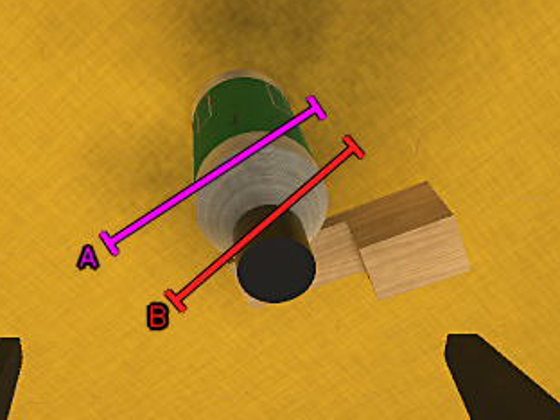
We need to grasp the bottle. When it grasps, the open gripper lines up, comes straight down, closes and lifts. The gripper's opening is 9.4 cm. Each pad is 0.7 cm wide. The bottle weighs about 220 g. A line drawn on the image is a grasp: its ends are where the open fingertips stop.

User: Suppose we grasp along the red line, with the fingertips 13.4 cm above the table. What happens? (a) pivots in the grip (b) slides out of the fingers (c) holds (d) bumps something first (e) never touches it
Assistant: c
